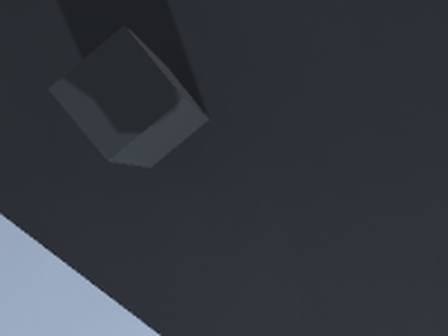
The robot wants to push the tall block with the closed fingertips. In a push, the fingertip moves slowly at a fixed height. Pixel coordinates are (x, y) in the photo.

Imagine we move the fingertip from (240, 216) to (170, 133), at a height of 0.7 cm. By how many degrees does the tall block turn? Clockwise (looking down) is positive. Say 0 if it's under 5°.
0
